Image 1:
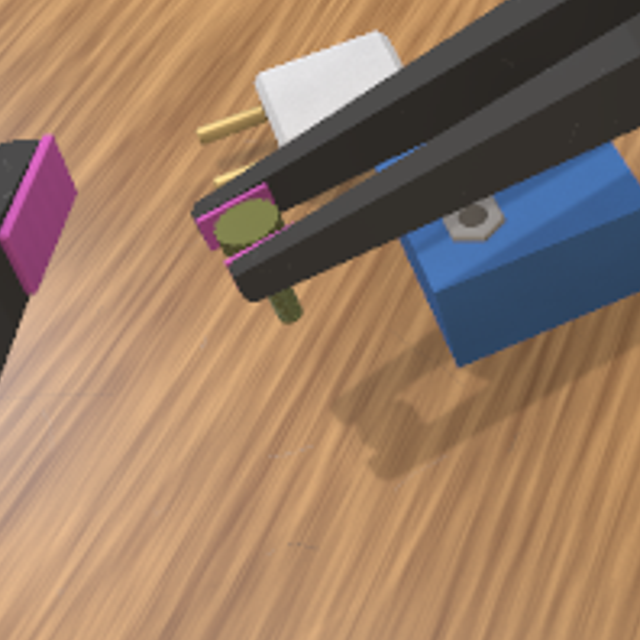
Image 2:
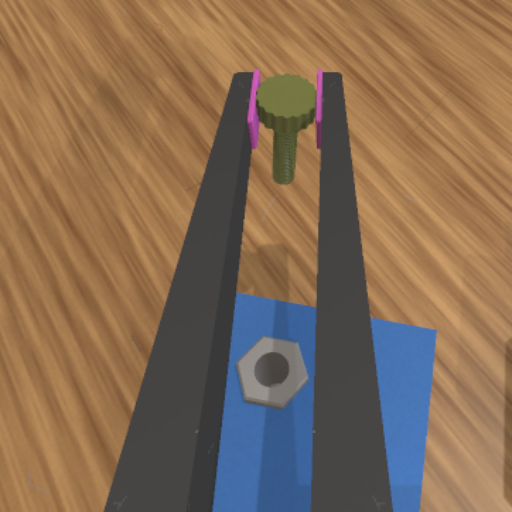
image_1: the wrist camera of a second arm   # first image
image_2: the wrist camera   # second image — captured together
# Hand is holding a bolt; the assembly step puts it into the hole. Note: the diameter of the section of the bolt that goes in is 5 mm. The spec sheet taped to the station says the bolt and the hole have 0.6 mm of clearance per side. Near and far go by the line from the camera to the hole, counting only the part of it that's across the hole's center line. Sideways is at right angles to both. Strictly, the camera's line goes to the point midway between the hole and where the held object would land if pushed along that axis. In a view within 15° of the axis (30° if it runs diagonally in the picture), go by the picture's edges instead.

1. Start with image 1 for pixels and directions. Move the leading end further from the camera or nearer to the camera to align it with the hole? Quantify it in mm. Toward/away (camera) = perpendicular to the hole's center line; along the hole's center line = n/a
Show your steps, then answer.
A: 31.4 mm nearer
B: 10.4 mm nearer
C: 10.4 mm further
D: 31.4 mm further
Image 1: leading end at (291, 315), hole at (472, 215)
Image 2: leading end at (283, 176), hole at (271, 369)
Let g be the gap along the axis, d the offset away from image 1's camera, and s the offset to the right in image 1
s ≈ -40.1 mm
In image 1 it looks -9.6 mm out along the axis: 0.68 g + 0.73 d + 0.08 s = -9.6
In image 2 it looks 10.1 mm across the axis (right is positive): 0.88 d - 0.48 s = 10.1
Solving: g = 1.8 mm, d = -10.4 mm
So: C

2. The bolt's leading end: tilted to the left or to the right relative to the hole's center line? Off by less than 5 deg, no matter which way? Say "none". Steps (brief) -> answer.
Leading end at (291, 315)
20 mm back along its center line: (256, 242)
If it were straight, that would be at (260, 248)
The difference has a component of 2.4 px to the left
At about 5.66 px/mm, that's 2.4 / 5.66 = 0.4 mm
Its top leans asin(0.4 / 20) = 1° that way, so its leading end points to the right
So: none

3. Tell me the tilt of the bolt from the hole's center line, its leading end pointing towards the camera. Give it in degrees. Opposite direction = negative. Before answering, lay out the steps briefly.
If it were straight, the bolt would be seen about 42° from end-on
It's seen about 47° from end-on
Its top leans 47 - 42 = 5° further from the camera, so its leading end points nearer to the camera
So: 5

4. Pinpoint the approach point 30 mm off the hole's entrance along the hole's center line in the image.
(445, 109)

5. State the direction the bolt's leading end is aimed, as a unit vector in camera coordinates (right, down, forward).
[0.14, 0.71, 0.69]

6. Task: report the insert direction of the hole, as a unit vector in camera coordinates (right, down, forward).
[0.09, 0.66, 0.74]

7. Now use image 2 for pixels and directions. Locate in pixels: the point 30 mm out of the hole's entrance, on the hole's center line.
(256, 285)

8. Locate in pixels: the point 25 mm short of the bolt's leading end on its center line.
(287, 96)

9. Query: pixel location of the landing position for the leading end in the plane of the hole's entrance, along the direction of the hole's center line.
(284, 181)

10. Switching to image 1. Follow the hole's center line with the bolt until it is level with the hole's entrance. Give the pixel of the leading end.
(293, 320)
